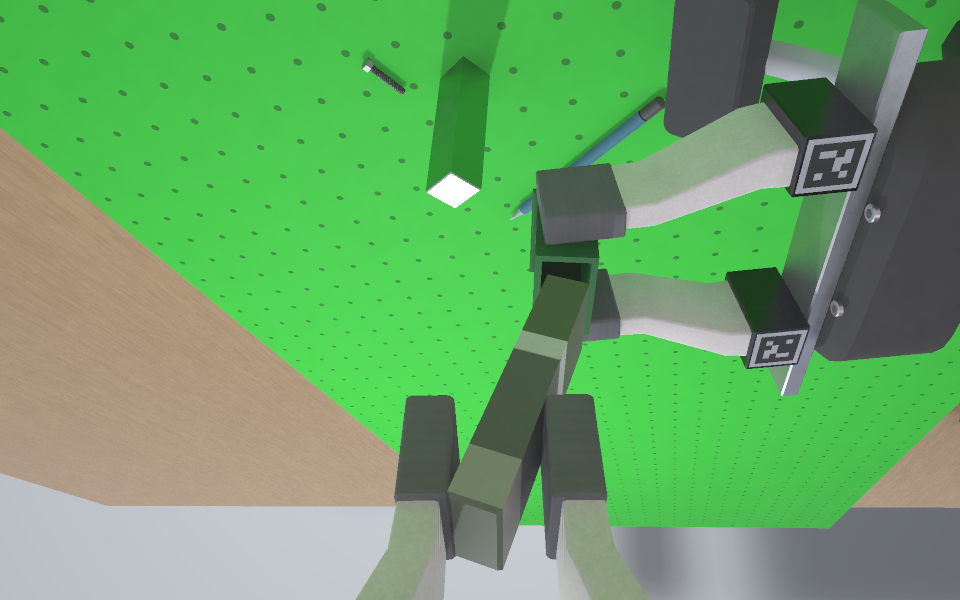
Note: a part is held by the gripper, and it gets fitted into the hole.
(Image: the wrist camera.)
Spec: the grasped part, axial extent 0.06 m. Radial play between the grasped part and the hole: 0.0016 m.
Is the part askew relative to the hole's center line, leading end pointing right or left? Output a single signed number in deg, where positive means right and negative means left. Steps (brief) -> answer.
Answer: Leading end at (566, 311)
50 mm back along its center line: (495, 486)
If it were straight, that would be at (569, 500)
The difference has a component of 74.1 px left
At about 5.43 px/mm, that's 74.1 / 5.43 = 13.6 mm
Its tail end leans asin(13.6 / 50) = 16° that way, so its leading end points right
Answer: 16

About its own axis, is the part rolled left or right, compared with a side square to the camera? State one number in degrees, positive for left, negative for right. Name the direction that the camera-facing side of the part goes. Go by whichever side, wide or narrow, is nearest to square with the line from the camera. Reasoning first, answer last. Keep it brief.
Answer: Across its leading end, its midline runs from (549, 307) to (583, 315)
Square to the camera, that would run from (550, 305) to (582, 317)
So it's rolled about 12° left
Answer: 12

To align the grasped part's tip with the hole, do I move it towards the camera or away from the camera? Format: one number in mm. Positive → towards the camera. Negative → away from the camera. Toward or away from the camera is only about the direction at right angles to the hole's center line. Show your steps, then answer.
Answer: Leading end at (566, 311), hole at (563, 297)
Gap along the axis ≈ 20.3 mm
Pushed straight in, it lands at (565, 258)
Its miss has a component of 39.2 px towards the camera
Scale that way ≈ 2.81 px/mm
Offset = 39.2 / 2.81 = 14.0 mm
Answer: -14.0

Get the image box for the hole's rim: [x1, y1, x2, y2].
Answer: [538, 261, 591, 330]

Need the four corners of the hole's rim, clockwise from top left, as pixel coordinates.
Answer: (542, 261), (591, 263), (583, 330), (538, 327)

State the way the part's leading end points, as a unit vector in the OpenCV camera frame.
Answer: [0.35, -0.64, 0.69]
